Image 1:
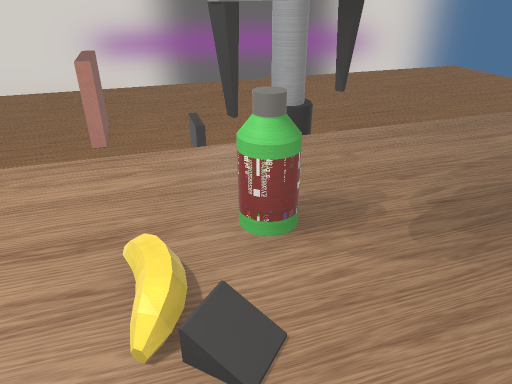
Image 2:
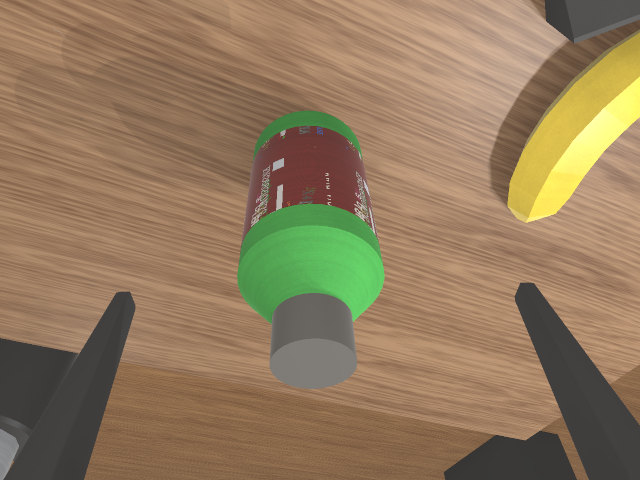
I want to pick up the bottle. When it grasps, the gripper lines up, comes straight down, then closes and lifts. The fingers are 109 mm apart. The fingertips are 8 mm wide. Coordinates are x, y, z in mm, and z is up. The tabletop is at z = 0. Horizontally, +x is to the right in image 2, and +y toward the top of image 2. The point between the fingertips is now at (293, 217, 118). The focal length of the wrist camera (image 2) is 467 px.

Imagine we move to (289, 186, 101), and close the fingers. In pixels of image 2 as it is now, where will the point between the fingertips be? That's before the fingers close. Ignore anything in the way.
(312, 319)

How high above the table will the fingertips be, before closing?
101 mm

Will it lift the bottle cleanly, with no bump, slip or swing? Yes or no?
Yes

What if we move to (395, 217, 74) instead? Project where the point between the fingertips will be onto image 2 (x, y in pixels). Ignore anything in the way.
(604, 195)

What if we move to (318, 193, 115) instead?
(402, 334)

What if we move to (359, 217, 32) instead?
(472, 138)

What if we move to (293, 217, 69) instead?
(321, 192)

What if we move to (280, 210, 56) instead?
(286, 190)

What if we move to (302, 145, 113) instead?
(347, 407)

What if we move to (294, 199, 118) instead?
(330, 333)

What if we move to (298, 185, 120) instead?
(342, 363)
